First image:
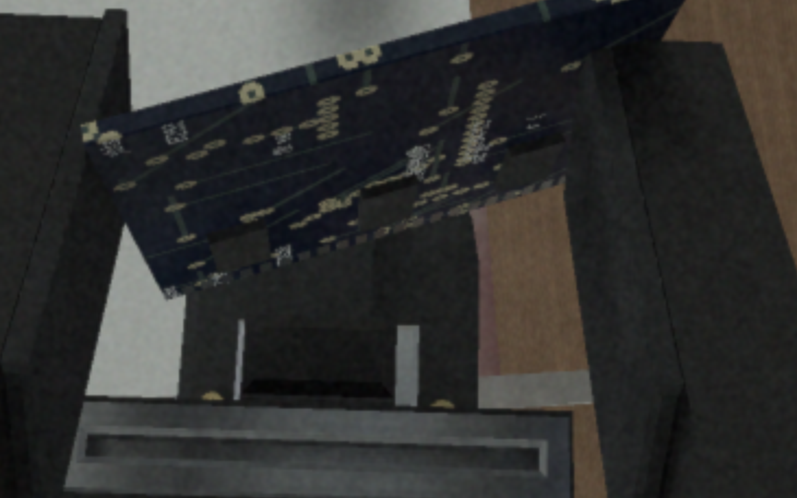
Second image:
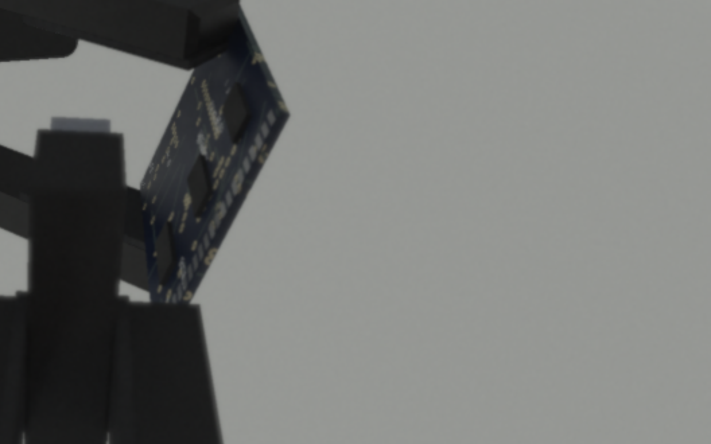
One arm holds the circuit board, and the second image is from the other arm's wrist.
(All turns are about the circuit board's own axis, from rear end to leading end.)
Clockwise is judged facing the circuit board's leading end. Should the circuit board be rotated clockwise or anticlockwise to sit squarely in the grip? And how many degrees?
Anticlockwise, 18.4°

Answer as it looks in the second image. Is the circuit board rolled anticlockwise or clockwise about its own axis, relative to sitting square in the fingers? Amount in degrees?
Clockwise, 18.4°

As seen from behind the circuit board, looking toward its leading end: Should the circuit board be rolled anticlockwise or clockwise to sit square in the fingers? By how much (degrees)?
Clockwise, 18.4°
